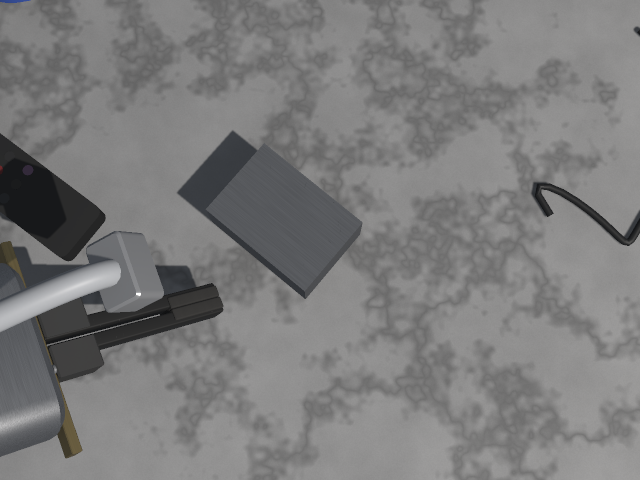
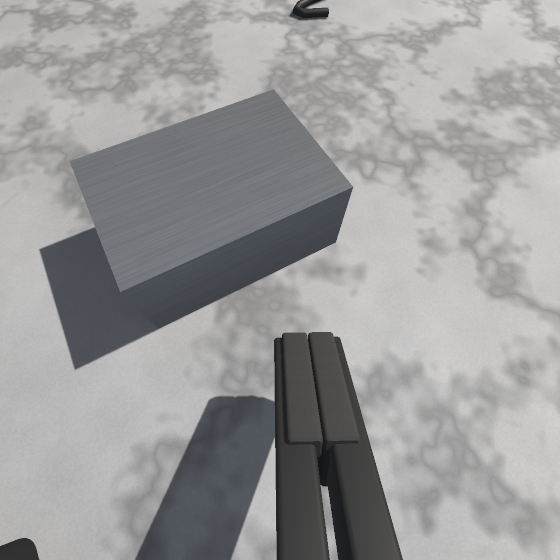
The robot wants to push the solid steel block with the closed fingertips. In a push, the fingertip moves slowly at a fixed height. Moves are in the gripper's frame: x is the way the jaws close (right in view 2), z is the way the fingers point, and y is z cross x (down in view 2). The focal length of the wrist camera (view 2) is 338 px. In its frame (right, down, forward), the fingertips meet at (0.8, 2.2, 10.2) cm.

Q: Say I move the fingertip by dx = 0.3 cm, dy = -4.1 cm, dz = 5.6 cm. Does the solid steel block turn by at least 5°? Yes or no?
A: Yes

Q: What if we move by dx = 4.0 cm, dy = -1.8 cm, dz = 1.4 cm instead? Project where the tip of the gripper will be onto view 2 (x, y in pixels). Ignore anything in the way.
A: (430, 277)
